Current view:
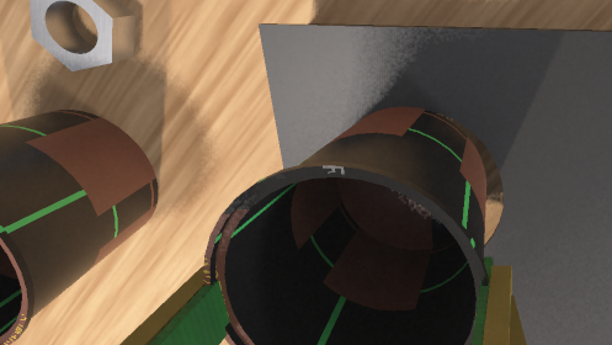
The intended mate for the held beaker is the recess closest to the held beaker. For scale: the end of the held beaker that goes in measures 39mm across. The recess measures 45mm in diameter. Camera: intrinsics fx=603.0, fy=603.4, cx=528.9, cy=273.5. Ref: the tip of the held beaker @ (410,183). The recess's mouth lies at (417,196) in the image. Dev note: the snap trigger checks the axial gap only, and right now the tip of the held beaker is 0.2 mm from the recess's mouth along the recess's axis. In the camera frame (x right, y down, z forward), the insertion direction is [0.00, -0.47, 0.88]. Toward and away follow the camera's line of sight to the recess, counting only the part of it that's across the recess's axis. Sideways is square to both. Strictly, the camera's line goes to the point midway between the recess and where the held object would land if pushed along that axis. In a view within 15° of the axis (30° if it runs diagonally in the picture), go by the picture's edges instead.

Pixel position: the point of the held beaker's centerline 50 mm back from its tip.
(363,274)
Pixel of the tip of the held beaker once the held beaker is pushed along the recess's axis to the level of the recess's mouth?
(410,183)
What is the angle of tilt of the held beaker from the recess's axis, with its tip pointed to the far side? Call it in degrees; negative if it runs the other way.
0
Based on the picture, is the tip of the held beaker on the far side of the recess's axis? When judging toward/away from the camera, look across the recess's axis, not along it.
no
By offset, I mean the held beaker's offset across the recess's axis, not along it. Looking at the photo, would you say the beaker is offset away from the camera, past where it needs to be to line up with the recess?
No
